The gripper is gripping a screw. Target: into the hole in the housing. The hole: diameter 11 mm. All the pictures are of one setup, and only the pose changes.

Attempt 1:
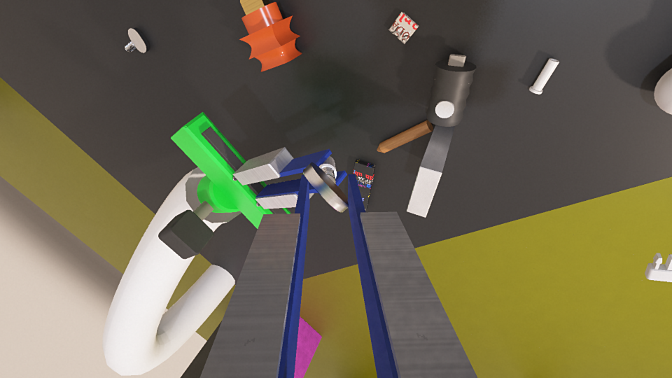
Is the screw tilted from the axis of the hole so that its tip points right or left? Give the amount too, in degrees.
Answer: right, 1 deg
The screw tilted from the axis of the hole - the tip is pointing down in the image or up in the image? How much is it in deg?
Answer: 0 deg
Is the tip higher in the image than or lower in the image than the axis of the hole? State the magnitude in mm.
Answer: higher, 2.3 mm
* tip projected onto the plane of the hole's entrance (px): [326, 170]
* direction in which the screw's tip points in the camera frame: [-0.02, -0.28, 0.96]
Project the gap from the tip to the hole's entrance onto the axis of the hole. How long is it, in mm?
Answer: Unclear from nearly end-on: roughly 8 to 29 mm. A look from the side would settle it.

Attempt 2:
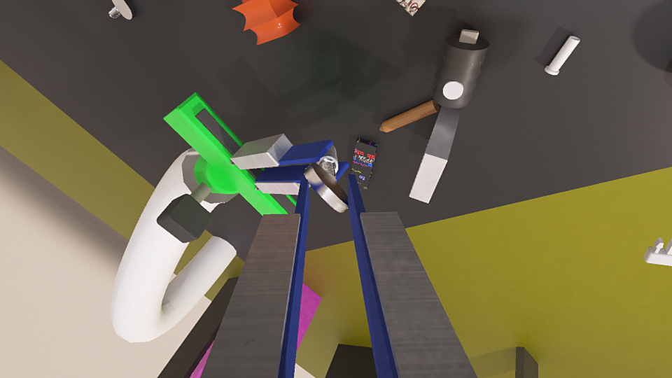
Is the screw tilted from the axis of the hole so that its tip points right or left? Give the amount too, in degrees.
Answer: 0 deg
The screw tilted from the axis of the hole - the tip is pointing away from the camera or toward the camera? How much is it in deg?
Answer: 0 deg
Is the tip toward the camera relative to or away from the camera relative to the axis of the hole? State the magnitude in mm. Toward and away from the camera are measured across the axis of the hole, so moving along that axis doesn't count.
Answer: away, 0.3 mm
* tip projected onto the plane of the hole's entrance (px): [327, 167]
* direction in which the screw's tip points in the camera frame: [-0.03, -0.39, 0.92]
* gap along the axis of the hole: 3.1 mm

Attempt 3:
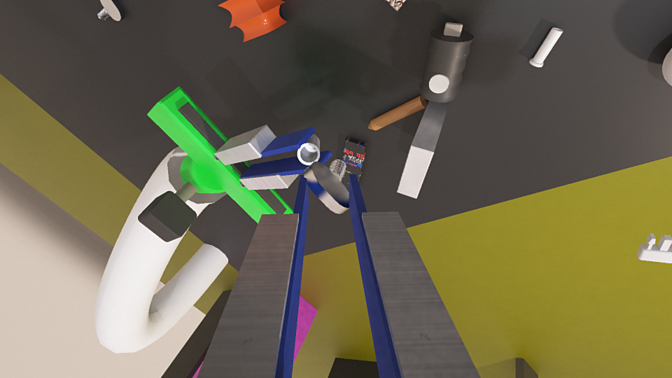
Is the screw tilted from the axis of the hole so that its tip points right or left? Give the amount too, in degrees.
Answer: right, 13 deg
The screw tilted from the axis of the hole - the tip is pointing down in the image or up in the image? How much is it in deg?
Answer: up, 5 deg
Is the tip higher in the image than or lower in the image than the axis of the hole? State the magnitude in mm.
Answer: lower, 7.4 mm
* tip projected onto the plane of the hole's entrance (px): [338, 165]
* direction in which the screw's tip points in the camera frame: [0.19, -0.42, 0.89]
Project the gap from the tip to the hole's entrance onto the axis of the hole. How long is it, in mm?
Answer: Unclear from nearly end-on: roughly 0 to 20 mm. A look from the side would settle it.

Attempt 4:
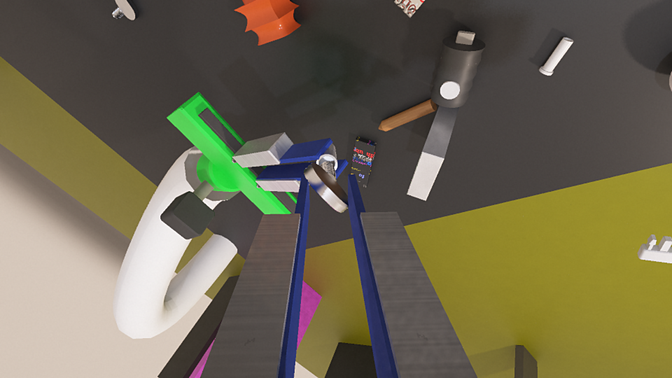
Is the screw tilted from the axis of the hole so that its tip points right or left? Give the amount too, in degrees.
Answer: 0 deg
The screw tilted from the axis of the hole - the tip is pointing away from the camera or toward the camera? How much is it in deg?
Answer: 0 deg
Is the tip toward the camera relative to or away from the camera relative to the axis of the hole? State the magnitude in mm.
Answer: toward, 0.5 mm
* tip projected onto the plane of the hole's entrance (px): [326, 163]
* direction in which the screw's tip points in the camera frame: [-0.03, -0.39, 0.92]
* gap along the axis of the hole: 10.0 mm

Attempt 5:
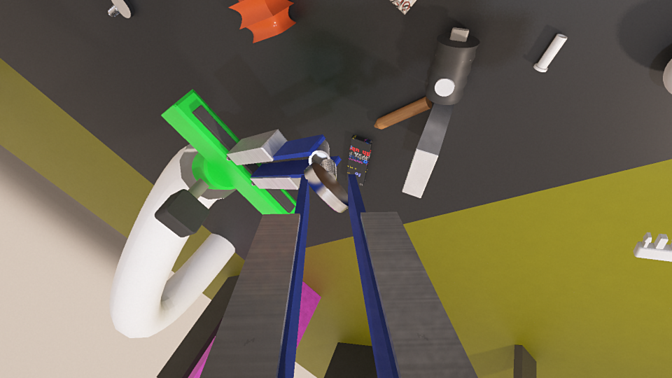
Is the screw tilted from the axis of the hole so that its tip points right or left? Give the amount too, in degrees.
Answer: right, 1 deg
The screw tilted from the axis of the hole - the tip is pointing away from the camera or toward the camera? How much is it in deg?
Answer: toward, 3 deg
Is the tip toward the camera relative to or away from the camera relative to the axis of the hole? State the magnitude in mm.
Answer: away, 0.1 mm
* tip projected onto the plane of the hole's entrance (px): [327, 160]
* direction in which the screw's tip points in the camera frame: [-0.01, -0.44, 0.90]
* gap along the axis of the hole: 10.5 mm

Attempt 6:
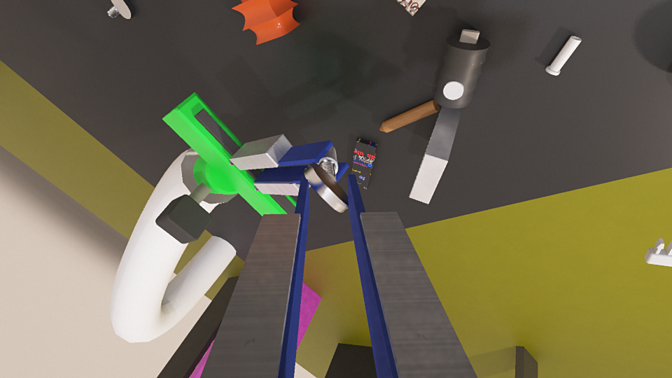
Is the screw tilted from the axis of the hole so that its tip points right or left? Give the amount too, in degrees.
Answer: 0 deg
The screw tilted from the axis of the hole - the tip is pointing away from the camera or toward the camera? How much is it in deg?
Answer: 0 deg
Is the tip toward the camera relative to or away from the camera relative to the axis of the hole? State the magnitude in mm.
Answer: 0.0 mm
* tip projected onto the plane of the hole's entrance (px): [327, 167]
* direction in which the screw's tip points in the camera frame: [-0.03, -0.39, 0.92]
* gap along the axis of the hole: 1.7 mm

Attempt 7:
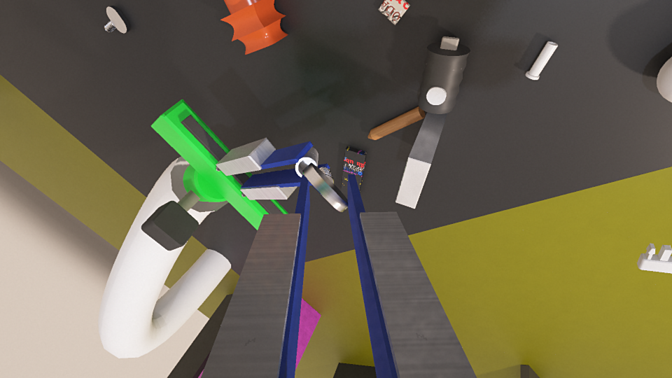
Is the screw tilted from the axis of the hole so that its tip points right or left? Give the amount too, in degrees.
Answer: left, 2 deg
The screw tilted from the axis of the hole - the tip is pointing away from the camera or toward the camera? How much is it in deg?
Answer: away, 4 deg
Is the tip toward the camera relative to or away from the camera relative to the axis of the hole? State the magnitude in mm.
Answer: away, 2.4 mm
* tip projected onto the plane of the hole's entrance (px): [323, 173]
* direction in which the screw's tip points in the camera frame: [-0.08, -0.27, 0.96]
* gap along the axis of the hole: 2.9 mm

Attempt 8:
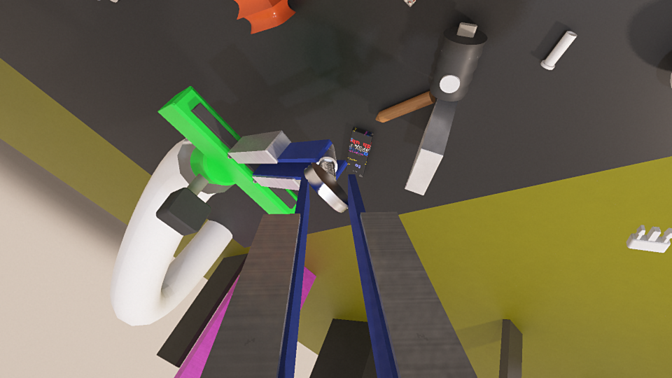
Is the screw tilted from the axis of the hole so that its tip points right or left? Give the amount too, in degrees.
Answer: right, 1 deg
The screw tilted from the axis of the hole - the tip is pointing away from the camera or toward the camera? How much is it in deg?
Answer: away, 4 deg
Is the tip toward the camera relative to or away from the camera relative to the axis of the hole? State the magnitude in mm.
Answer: toward, 1.4 mm
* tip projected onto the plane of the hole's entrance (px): [326, 164]
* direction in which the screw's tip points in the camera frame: [-0.03, -0.39, 0.92]
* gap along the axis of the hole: 6.4 mm
